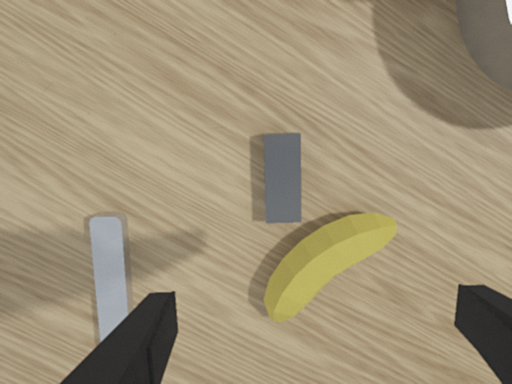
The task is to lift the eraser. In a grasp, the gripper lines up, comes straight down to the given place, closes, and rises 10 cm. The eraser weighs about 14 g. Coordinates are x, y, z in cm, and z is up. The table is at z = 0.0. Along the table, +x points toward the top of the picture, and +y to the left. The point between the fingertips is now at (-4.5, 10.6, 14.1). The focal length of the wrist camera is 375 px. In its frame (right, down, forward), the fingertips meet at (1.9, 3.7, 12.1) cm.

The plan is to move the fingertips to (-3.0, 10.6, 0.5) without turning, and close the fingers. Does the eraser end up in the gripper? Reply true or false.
true
